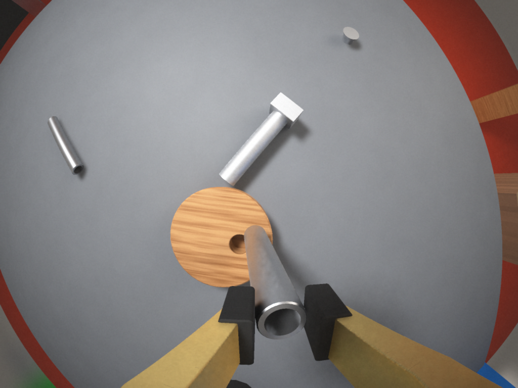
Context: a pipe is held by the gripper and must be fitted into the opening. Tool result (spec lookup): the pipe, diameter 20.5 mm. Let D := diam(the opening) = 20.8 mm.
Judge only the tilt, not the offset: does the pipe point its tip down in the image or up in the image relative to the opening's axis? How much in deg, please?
3.5° up
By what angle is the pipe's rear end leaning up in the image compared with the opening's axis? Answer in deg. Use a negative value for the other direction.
-3.5
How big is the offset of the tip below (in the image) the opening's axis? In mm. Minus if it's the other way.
-13
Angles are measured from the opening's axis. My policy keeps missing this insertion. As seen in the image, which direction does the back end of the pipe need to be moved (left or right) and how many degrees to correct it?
Left, 6.0 degrees
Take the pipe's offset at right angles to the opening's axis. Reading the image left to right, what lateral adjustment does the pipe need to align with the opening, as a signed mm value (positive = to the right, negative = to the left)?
-16 mm
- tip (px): (255, 236)
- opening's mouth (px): (239, 244)
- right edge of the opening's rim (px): (250, 244)
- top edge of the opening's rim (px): (239, 234)
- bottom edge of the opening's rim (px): (239, 254)
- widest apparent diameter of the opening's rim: 21 px
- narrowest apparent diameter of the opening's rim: 20 px
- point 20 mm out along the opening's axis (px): (237, 250)
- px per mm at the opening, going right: 1.0
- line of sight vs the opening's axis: 16.7°
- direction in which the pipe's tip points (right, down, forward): [-0.11, -0.10, 0.99]
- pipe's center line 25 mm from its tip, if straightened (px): (254, 243)
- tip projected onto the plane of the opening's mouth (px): (255, 232)
